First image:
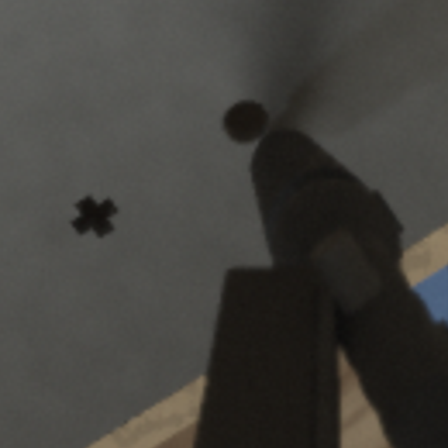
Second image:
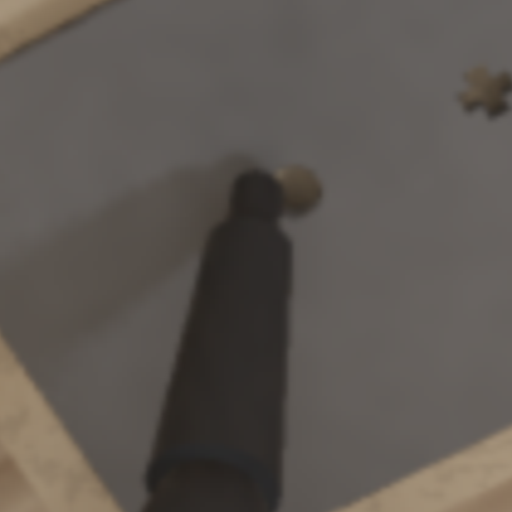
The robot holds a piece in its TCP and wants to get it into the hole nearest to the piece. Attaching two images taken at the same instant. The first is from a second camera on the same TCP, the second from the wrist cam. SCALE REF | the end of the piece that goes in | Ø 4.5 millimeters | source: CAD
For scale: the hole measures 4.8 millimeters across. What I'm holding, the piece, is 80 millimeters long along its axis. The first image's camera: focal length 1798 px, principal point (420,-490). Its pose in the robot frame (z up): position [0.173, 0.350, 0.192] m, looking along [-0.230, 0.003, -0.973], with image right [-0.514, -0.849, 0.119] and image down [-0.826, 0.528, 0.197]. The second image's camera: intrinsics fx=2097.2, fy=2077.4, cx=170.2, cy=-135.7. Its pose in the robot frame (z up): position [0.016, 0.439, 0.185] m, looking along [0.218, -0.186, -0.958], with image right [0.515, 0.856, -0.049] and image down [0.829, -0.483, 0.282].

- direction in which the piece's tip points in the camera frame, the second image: [0.14, -0.58, 0.81]

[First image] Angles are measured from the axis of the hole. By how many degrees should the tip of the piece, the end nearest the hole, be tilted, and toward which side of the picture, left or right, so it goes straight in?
6° to the right

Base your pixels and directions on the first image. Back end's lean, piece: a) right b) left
a
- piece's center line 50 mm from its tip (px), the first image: (359,287)

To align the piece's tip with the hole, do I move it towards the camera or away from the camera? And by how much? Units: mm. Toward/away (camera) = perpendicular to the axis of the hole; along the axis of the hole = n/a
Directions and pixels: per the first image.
towards, 1.9 mm
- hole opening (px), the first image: (246,122)
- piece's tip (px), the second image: (258,188)
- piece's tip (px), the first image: (277,151)
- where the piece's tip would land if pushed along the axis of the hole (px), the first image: (276,135)
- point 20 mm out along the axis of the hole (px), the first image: (251,233)
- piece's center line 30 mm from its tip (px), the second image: (215,470)
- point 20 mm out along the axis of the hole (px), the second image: (296,302)
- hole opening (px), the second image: (294,192)

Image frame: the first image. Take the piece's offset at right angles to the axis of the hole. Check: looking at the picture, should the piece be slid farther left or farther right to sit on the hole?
Farther left

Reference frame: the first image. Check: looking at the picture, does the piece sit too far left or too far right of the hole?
Too far right
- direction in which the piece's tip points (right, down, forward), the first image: [-0.20, 0.13, 0.97]
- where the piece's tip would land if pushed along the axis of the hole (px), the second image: (259,172)

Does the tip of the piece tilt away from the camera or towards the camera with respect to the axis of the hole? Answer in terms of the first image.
away

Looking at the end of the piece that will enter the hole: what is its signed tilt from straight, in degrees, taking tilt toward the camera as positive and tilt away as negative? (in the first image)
-19°

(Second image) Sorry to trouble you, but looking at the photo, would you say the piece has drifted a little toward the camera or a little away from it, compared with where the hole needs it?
toward

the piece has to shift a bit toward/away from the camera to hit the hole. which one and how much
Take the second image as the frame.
away, 1.8 mm

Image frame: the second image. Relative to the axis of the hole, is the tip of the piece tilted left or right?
right

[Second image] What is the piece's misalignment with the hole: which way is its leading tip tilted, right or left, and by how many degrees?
Right, 6 degrees

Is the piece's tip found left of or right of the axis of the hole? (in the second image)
left
